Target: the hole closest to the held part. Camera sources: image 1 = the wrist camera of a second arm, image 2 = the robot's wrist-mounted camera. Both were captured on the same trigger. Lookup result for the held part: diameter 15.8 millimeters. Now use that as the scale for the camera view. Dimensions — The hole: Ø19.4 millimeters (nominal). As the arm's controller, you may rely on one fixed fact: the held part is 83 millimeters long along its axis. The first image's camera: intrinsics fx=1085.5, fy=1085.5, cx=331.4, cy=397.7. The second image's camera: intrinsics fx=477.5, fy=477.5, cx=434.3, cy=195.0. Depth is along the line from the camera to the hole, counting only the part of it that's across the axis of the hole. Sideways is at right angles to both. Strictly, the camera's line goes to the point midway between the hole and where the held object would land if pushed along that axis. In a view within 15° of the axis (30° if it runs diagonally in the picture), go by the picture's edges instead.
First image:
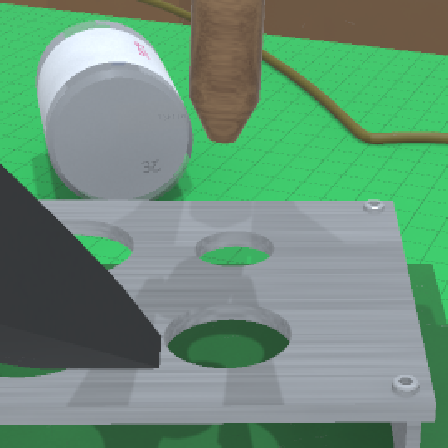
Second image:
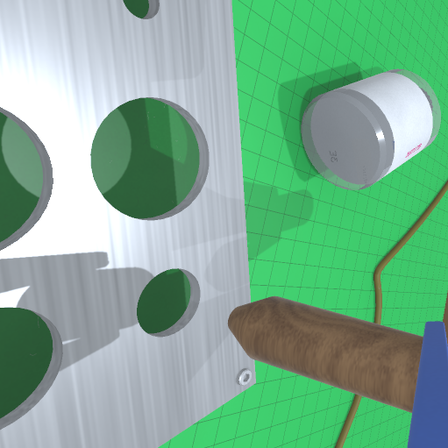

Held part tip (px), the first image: (222, 139)
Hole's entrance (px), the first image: (234, 248)
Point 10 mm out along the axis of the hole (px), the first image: (233, 210)
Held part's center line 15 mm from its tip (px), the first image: (225, 72)
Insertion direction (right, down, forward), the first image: [-0.02, 0.83, 0.56]
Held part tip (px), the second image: (237, 318)
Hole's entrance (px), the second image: (170, 302)
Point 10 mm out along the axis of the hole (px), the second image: (194, 309)
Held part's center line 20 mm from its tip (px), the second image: (302, 338)
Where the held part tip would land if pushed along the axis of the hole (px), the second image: (165, 297)
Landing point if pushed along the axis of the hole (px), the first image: (226, 251)

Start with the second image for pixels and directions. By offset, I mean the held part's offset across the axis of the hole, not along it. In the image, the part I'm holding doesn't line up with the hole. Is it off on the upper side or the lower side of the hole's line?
upper

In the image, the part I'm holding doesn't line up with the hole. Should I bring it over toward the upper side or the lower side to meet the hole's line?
lower

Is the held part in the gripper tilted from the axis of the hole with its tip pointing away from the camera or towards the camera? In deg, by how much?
6° towards

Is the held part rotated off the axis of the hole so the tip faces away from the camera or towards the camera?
Towards

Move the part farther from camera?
Yes

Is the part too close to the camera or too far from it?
Too close
